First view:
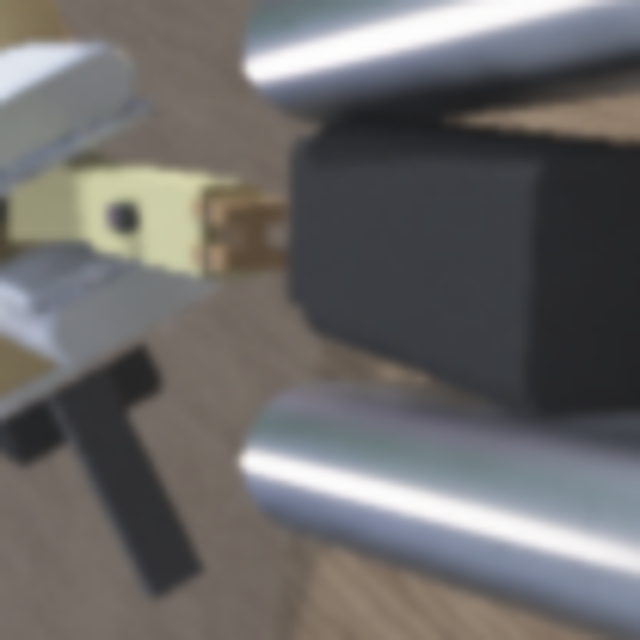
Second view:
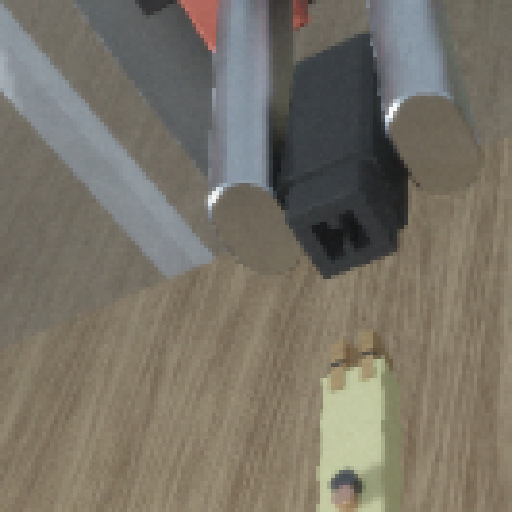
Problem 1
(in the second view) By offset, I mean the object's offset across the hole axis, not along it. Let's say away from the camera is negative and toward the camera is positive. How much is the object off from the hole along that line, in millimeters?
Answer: +1.1 mm

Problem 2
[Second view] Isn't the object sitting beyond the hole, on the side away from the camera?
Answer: No

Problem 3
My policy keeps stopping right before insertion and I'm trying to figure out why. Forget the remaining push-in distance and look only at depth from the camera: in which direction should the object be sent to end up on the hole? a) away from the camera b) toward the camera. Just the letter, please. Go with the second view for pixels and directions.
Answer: a

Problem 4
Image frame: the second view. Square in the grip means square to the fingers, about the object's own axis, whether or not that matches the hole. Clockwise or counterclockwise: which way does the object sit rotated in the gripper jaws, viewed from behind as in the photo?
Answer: Counterclockwise

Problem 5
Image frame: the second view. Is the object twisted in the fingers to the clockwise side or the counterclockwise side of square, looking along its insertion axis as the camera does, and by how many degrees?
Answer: the counterclockwise side, 26 degrees

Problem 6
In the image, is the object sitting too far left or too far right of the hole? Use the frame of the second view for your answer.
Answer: Right
